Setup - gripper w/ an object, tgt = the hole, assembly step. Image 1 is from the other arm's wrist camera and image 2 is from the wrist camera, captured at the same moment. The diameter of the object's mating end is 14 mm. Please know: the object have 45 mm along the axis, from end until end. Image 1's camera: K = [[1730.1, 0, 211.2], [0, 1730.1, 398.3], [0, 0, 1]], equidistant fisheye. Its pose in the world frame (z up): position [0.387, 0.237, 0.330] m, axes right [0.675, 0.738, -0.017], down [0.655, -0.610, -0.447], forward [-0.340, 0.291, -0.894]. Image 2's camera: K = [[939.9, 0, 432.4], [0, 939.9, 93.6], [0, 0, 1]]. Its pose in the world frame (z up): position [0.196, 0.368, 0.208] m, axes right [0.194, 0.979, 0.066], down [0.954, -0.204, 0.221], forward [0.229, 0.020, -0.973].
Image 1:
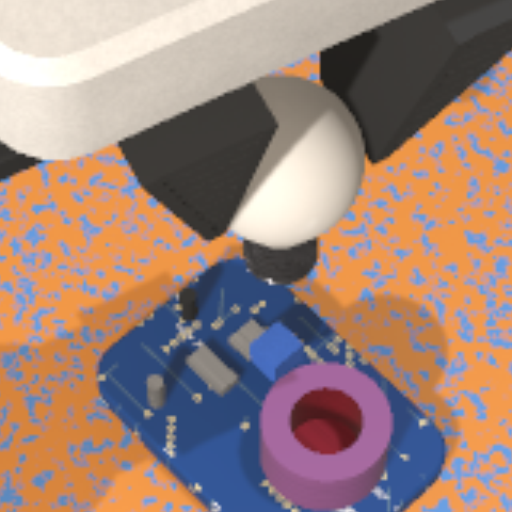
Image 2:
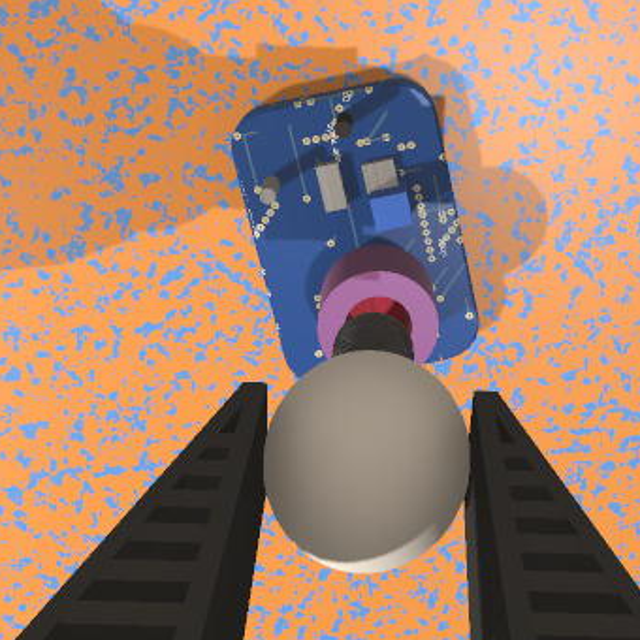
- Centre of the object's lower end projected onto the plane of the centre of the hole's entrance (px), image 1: [276, 359]
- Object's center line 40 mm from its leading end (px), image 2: [365, 499]
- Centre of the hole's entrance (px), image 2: [378, 327]
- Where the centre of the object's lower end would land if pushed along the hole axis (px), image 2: [372, 254]

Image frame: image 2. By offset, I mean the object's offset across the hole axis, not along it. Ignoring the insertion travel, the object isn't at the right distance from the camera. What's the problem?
It's too close to the camera.
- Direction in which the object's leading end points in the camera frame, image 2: [-0.04, -0.22, 0.97]

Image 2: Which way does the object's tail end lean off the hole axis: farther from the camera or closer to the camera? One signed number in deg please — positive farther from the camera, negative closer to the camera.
0
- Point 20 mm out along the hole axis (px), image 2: [379, 375]
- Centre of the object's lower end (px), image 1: [280, 254]

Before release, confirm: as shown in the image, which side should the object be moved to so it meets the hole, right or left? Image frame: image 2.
Right

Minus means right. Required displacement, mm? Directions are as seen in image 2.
-1 mm
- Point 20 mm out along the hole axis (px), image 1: [331, 374]
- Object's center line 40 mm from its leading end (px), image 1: [279, 129]
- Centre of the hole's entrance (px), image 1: [326, 420]
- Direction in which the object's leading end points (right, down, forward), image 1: [0.04, 0.43, 0.90]
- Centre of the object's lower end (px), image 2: [373, 347]

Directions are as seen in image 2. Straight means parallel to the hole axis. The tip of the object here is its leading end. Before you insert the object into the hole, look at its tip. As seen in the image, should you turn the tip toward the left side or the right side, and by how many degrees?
The left side, 2 degrees

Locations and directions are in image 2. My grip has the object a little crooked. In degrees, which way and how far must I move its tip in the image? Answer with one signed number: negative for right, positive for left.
2°

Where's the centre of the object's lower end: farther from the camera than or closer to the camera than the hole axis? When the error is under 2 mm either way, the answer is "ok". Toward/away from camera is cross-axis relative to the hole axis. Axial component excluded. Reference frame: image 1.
Farther

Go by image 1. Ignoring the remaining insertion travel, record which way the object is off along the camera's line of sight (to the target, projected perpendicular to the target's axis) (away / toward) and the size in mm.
Away, 13 mm
